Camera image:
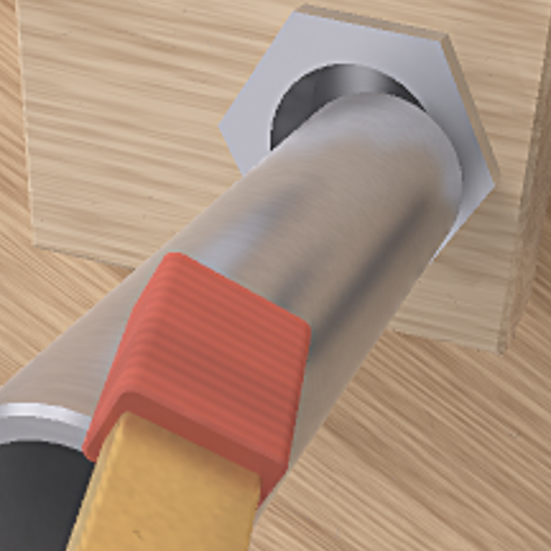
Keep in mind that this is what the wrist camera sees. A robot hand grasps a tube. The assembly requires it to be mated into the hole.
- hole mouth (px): (354,155)
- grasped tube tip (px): (377,181)
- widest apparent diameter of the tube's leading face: 180 px
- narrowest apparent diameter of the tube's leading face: 158 px
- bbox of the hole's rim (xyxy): [270, 63, 441, 240]
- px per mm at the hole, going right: 5.3
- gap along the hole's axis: 1 mm
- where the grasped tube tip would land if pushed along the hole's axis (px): (379,178)
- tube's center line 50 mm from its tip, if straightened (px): (283,289)

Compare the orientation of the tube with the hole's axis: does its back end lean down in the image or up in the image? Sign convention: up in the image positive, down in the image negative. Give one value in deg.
0

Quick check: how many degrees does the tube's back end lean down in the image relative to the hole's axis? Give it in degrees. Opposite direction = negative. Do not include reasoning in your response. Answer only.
0

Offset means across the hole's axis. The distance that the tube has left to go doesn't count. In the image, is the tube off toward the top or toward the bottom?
Bottom

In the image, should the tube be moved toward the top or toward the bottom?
Top

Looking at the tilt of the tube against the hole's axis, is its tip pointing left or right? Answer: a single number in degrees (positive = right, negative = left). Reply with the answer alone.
0

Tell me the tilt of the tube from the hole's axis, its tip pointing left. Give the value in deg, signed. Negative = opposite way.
0
